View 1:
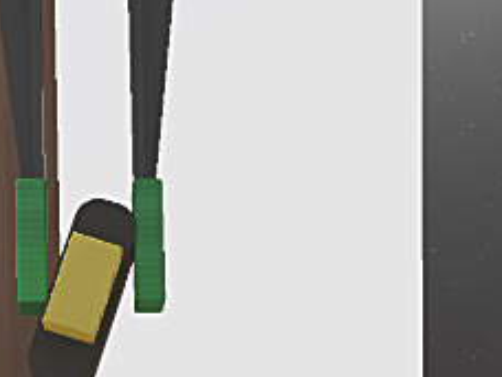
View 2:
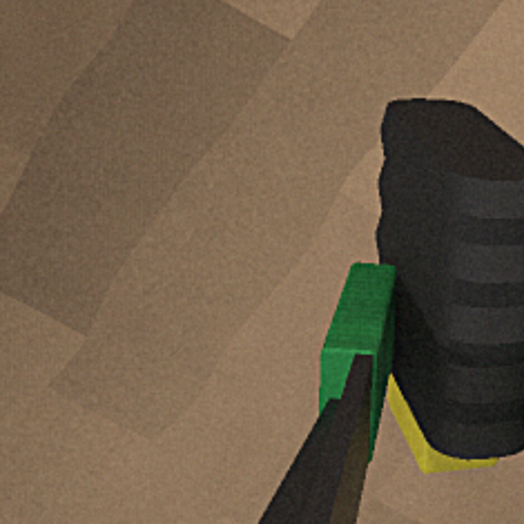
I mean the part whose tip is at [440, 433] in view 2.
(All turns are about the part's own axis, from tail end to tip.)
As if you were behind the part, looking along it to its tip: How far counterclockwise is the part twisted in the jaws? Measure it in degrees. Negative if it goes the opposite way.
19.1
